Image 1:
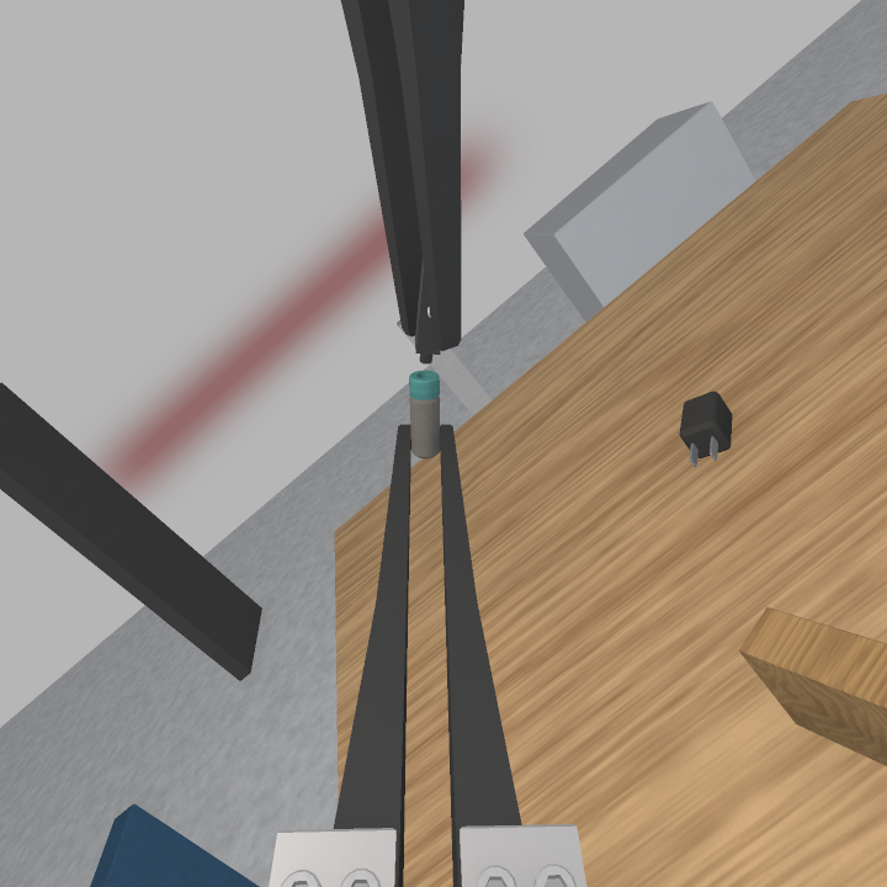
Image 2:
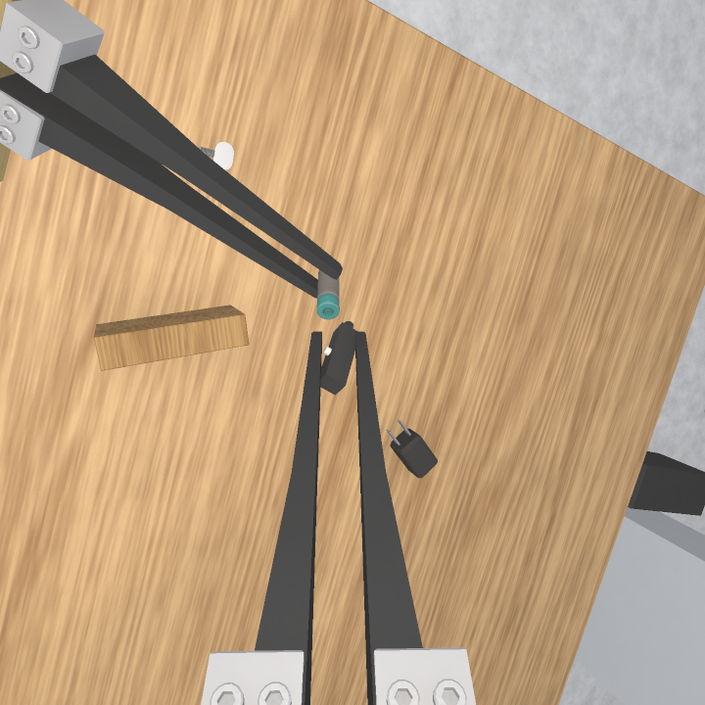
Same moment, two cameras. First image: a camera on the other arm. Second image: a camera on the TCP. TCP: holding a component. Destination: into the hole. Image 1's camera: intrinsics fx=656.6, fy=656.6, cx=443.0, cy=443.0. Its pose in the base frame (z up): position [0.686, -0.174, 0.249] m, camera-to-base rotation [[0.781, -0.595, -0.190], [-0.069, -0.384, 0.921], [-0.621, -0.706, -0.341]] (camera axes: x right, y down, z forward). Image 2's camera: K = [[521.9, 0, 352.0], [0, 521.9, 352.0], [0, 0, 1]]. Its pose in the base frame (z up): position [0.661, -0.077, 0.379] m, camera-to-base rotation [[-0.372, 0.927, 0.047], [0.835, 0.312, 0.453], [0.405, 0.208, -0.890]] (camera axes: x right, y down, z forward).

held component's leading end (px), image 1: (425, 361)
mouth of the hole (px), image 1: (424, 375)
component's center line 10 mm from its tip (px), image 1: (429, 329)
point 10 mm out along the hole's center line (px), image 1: (423, 339)
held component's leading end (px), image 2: (349, 324)
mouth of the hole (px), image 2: (328, 311)
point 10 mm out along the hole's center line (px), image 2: (327, 330)
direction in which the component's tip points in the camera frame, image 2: [0.19, -0.68, 0.71]
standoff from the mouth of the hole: 0.5 mm
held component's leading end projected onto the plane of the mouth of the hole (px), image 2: (349, 323)
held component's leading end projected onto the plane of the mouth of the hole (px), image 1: (425, 362)
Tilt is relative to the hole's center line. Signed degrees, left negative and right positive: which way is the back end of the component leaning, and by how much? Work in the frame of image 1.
+6°
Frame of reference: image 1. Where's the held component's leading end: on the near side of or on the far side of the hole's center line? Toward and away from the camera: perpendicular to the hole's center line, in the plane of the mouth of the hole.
far side
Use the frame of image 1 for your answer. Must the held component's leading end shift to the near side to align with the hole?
yes
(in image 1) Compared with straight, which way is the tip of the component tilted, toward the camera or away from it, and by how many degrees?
Away from the camera, 10°
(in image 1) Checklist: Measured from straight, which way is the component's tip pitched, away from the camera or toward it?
The tip is pitched 10° away from the camera.
